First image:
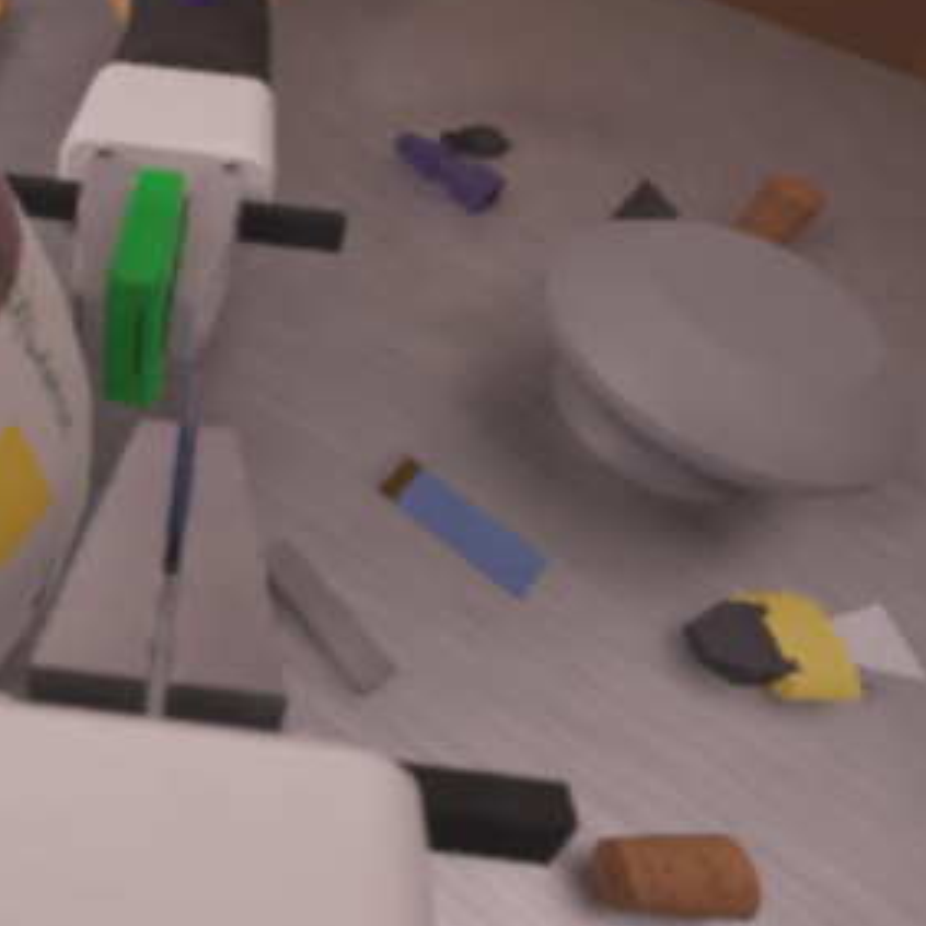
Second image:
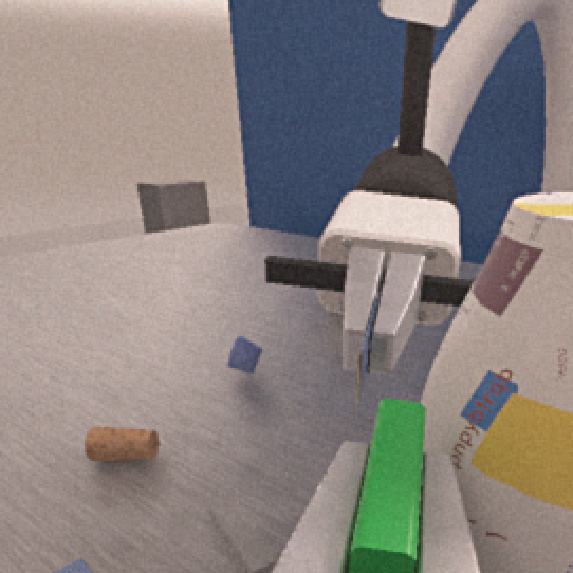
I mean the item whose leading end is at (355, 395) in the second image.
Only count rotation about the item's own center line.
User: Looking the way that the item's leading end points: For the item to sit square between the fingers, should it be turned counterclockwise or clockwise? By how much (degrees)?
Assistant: 1.3° counterclockwise
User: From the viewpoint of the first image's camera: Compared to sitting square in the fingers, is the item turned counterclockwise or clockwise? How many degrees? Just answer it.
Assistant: 1.3° clockwise
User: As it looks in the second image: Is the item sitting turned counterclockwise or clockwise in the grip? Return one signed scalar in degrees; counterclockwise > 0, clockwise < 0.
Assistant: +1.3
